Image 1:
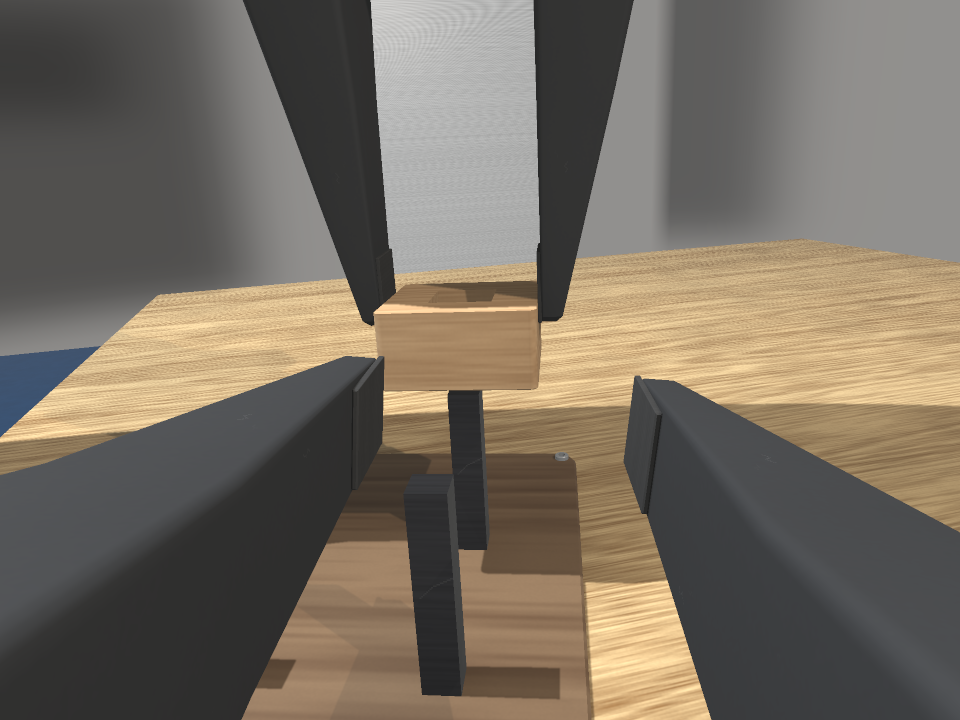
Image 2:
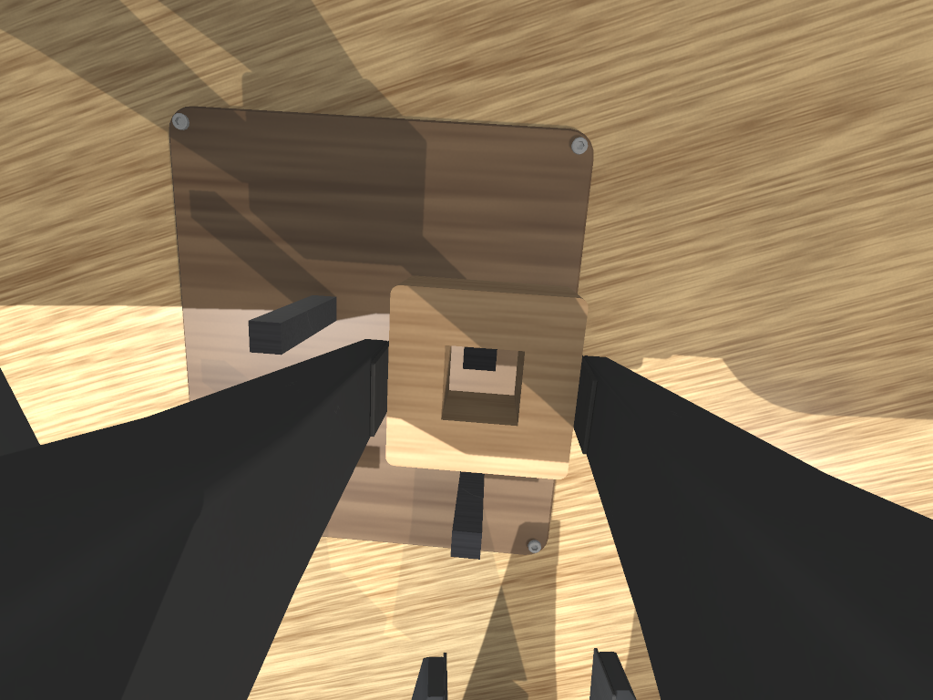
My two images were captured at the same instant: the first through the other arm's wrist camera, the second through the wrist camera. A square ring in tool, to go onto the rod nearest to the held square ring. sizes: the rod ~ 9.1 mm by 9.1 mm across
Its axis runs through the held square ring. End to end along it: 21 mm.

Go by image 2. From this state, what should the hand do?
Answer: It's lined up and straight, so guide it straight on.

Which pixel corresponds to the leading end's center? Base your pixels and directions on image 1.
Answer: [467, 367]

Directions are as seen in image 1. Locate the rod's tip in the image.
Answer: [464, 389]

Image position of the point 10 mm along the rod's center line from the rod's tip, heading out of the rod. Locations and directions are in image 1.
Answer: [462, 357]

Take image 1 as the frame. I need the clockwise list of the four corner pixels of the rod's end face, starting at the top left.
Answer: [451, 384], [481, 384], [478, 394], [447, 395]

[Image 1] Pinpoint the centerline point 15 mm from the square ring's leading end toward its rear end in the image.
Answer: [464, 316]

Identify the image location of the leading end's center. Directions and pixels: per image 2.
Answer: [483, 361]

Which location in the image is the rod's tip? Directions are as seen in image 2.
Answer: [480, 354]

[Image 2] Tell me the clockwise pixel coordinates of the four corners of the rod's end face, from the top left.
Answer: [464, 336], [498, 339], [495, 371], [462, 368]

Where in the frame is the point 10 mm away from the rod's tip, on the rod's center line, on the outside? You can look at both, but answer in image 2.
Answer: [479, 364]

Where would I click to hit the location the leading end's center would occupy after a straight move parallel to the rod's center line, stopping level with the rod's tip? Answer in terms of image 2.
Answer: [484, 354]

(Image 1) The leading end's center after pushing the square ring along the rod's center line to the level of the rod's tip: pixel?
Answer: [468, 389]

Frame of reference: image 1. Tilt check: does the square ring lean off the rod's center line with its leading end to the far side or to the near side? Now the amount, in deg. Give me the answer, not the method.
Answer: 0.2° to the near side

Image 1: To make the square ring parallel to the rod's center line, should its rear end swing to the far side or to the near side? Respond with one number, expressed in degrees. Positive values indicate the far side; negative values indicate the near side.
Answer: -0.2

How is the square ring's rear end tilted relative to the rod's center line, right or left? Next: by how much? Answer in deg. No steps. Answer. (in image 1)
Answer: 0.1° right
